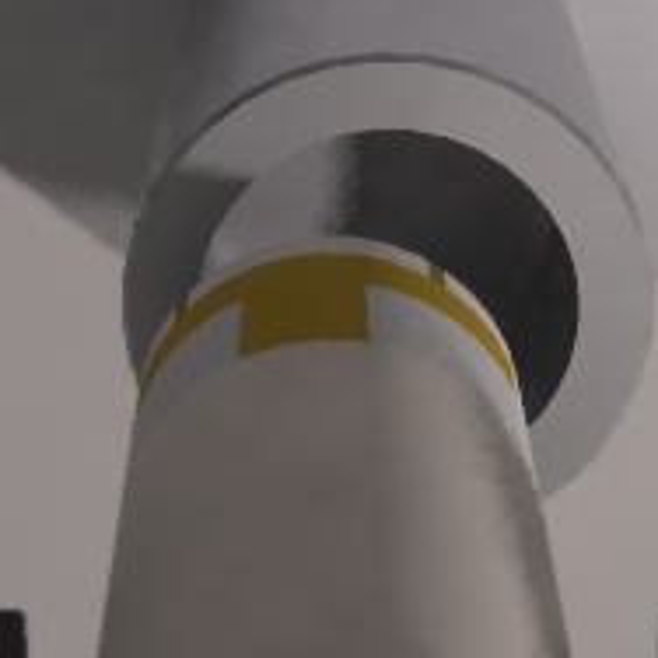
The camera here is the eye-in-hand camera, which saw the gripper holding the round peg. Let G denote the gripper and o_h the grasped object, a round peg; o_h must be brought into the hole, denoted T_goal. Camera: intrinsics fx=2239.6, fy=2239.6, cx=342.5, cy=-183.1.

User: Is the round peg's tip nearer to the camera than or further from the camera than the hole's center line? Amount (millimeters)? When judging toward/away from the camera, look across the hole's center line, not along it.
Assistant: Further, 3 mm
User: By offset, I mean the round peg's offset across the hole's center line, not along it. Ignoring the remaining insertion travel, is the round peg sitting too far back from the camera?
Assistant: Yes.
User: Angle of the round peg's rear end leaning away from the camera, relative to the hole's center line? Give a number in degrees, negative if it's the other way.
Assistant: 1.1
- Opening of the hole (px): (388, 311)
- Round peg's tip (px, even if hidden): (328, 401)
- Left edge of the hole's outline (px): (197, 313)
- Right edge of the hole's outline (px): (579, 308)
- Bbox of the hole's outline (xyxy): [197, 129, 579, 486]
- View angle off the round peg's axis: 27.4 degrees
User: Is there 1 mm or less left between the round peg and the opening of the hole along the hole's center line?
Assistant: No
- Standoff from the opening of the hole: 4 mm
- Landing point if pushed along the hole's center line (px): (328, 368)
